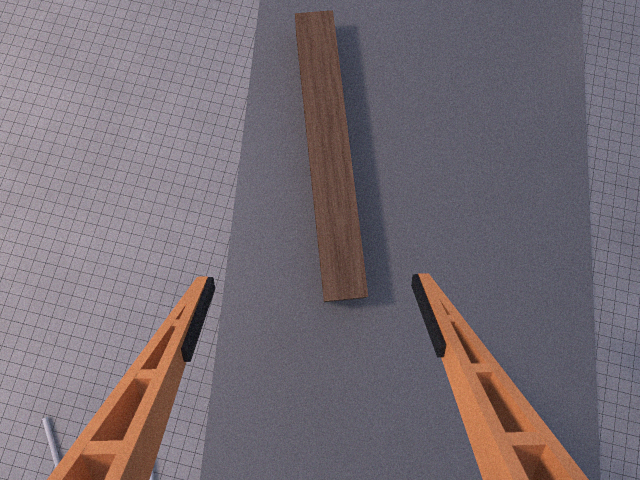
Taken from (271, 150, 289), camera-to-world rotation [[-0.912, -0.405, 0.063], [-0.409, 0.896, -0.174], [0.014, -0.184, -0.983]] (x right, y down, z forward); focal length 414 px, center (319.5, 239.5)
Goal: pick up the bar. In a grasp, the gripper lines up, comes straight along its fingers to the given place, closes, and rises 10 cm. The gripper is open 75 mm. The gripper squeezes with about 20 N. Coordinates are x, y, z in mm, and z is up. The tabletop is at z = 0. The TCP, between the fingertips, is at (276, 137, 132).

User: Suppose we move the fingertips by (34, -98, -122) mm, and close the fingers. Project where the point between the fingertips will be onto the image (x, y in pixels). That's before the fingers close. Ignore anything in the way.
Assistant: (326, 151)

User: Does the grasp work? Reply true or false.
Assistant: true
